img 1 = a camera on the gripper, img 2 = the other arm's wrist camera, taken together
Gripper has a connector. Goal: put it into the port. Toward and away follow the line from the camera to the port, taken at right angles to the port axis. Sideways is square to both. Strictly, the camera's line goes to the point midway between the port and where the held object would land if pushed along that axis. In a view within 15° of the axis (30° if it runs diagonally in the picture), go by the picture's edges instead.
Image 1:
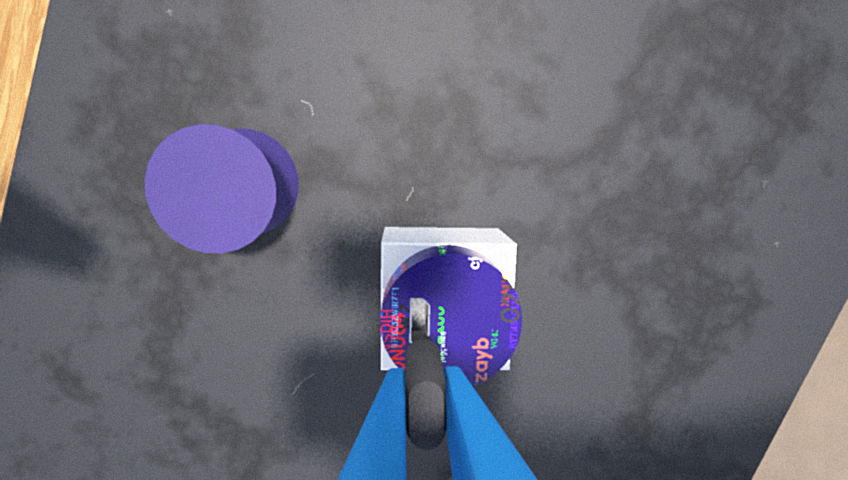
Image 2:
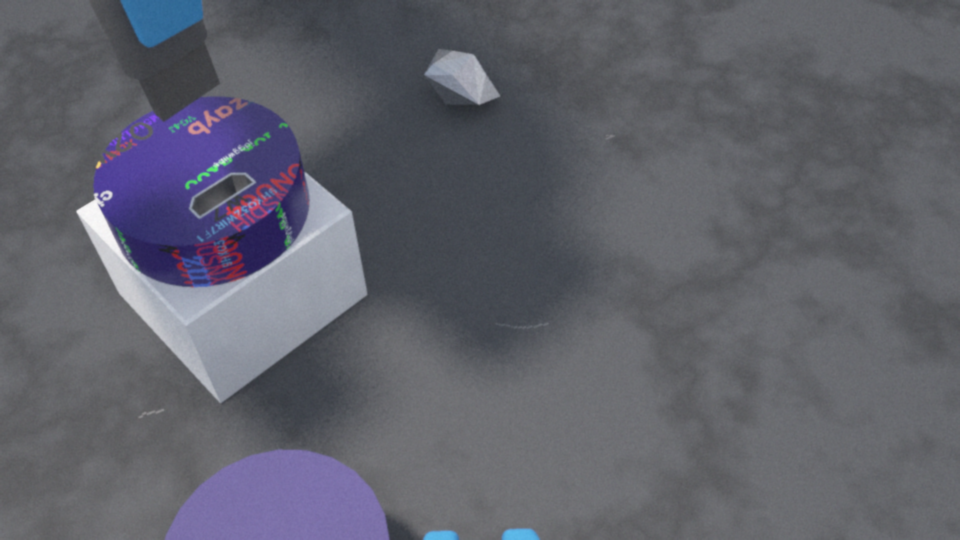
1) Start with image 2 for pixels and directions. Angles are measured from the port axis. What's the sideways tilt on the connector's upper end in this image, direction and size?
Left, 3.1°
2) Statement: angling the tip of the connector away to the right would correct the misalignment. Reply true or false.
false
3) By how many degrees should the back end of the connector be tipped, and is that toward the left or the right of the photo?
3.1°, toward the right.
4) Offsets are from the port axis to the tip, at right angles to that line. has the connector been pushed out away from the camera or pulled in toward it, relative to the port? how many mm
pulled in toward the camera, 1 mm
